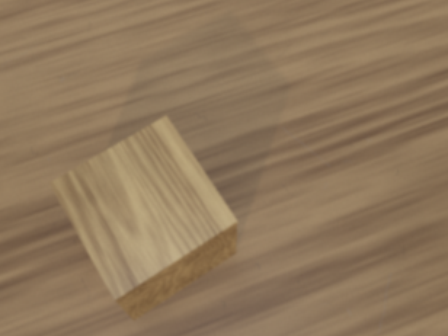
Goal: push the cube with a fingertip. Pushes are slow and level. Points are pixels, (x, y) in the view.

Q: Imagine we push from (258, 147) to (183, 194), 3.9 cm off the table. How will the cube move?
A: It slides along with almost no turn.
